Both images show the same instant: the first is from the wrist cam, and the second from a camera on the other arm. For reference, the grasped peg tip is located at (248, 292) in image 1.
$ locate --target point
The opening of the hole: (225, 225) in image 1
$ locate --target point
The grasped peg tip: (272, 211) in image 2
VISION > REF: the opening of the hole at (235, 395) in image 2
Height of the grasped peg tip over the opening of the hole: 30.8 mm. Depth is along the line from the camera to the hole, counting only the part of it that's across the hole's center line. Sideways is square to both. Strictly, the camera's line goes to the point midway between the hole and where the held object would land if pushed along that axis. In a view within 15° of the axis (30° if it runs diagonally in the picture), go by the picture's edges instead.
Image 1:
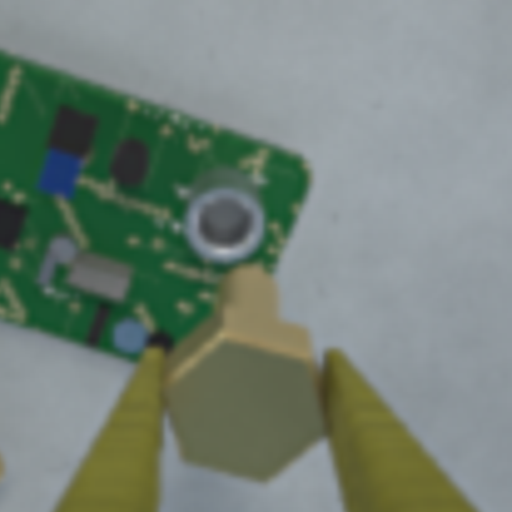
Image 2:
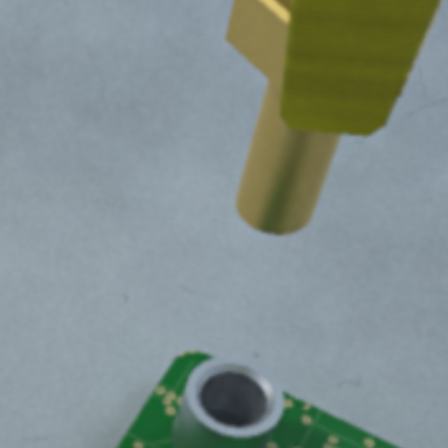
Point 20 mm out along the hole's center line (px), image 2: (272, 297)

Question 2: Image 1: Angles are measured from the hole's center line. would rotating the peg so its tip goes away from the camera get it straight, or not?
no

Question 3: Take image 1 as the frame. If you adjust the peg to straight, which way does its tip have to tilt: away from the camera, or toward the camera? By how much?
Toward the camera, 2 degrees
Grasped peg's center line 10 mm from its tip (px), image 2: (292, 147)
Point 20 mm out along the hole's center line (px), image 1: (226, 277)
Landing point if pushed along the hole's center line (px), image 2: (214, 374)
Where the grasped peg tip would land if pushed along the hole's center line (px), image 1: (242, 209)

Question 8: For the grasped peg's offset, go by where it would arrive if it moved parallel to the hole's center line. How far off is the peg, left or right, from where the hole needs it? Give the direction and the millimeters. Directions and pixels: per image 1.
3.1 mm right

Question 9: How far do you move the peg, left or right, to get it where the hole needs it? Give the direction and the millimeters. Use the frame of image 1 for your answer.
3.1 mm left

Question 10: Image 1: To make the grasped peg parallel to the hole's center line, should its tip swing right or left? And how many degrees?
Left, 2°
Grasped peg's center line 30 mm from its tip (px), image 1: (245, 403)

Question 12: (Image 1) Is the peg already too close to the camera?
Yes

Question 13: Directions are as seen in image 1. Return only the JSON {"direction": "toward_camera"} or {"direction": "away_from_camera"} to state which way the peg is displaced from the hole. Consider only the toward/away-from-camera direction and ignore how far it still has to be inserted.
{"direction": "toward_camera"}
